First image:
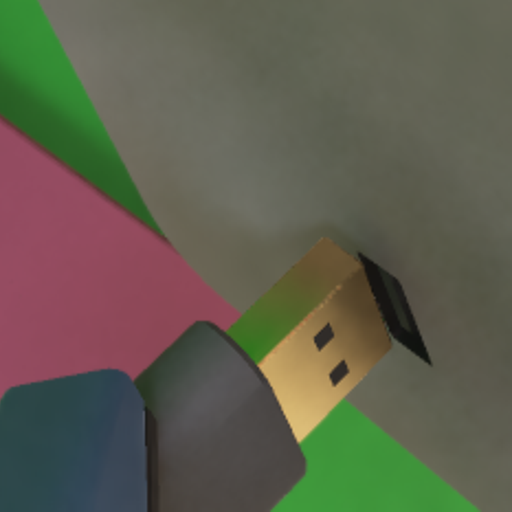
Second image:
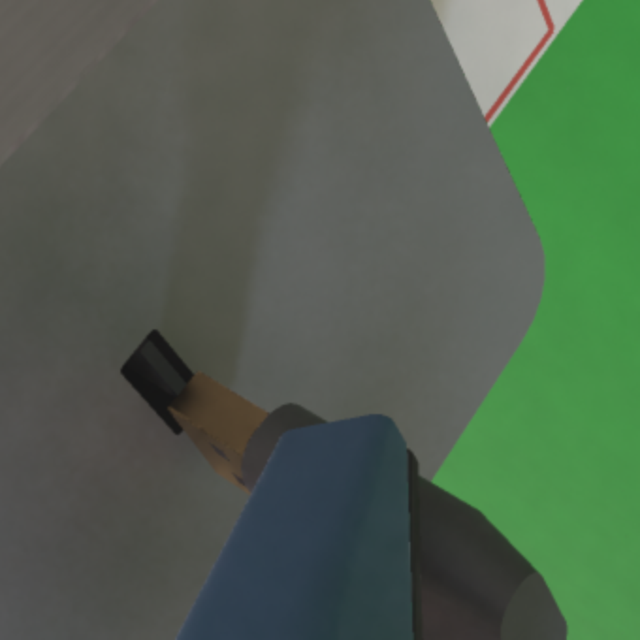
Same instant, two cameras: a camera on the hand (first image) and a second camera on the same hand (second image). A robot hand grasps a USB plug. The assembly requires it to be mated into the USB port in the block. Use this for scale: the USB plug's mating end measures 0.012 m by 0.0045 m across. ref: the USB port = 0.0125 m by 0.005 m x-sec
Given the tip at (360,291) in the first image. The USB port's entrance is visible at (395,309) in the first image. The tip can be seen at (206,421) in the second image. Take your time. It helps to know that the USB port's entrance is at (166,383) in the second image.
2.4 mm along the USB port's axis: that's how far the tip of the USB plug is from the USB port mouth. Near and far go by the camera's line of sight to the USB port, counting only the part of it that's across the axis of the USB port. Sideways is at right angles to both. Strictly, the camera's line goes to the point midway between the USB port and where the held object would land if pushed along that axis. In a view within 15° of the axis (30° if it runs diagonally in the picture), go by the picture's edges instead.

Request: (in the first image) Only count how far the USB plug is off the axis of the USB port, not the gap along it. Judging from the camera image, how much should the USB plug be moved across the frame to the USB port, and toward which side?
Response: 3.0 mm toward the right
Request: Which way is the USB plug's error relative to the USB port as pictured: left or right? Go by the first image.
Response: Left
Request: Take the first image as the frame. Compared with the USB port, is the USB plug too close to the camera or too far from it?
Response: Too close
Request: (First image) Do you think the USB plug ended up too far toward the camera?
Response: Yes
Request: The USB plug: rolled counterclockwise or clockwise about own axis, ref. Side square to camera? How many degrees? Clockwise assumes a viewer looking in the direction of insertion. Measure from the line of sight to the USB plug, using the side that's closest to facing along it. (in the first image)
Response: Counterclockwise, 32°
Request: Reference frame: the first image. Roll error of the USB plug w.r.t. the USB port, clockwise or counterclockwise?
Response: Clockwise
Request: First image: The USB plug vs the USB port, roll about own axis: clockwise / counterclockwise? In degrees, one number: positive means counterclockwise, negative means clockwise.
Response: -3
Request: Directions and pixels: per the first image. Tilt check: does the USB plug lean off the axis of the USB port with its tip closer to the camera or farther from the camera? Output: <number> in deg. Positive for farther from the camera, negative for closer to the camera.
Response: 0
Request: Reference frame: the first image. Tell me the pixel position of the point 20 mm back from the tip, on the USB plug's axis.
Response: (183,467)
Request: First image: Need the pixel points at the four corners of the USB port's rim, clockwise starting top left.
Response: (355,249), (399,280), (433,368), (391,336)
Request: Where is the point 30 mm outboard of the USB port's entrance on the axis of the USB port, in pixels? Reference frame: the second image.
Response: (402,531)
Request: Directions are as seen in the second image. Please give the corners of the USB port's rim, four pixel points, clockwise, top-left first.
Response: (154,326), (211,394), (178,437), (118,370)
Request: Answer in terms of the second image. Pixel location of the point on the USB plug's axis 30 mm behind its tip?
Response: (445,574)
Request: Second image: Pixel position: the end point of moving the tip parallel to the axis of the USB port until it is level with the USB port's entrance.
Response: (190,411)
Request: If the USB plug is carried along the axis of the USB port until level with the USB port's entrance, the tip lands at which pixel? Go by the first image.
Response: (380,271)
